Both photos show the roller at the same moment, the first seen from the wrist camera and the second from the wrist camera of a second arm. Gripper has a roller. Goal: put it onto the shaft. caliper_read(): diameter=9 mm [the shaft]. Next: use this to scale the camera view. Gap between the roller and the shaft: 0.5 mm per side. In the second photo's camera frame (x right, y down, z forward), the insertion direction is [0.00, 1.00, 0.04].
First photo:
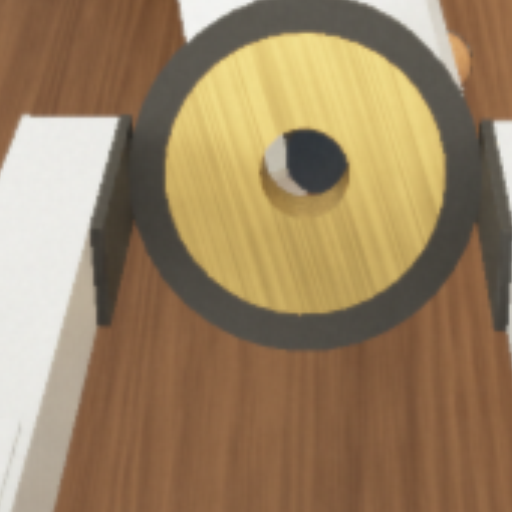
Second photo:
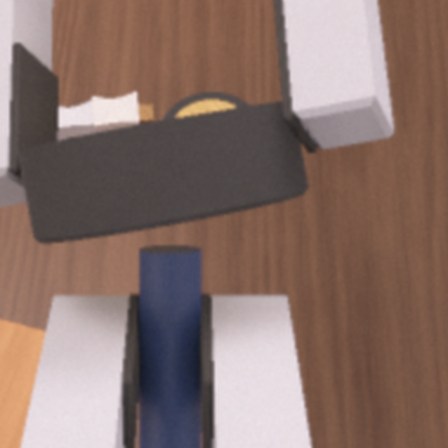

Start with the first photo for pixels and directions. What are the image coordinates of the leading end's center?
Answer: (306, 154)
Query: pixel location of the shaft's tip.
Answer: (320, 159)
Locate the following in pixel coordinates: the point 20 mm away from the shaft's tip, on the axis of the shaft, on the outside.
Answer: (285, 187)
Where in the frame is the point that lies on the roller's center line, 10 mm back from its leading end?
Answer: (305, 168)
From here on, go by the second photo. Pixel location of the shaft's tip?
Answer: (170, 249)
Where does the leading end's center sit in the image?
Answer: (172, 217)
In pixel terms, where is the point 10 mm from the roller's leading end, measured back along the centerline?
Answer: (160, 148)
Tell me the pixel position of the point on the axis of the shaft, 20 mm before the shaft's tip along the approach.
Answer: (170, 110)
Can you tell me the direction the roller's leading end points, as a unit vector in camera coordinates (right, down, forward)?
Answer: [0.18, 0.98, -0.02]
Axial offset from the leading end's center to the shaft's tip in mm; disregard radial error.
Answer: 4.8 mm
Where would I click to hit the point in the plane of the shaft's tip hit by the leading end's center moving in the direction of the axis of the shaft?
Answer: (172, 250)
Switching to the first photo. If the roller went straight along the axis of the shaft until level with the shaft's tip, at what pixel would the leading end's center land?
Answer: (314, 148)
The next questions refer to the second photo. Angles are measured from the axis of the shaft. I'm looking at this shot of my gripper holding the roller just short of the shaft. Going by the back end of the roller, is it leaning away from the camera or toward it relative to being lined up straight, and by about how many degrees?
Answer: Away from the camera, 3.6°
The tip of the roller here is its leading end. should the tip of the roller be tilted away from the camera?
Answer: yes
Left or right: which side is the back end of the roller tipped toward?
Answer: Left
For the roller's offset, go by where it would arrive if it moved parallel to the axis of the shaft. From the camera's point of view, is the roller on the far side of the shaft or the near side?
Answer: The near side
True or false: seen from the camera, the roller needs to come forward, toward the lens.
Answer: False
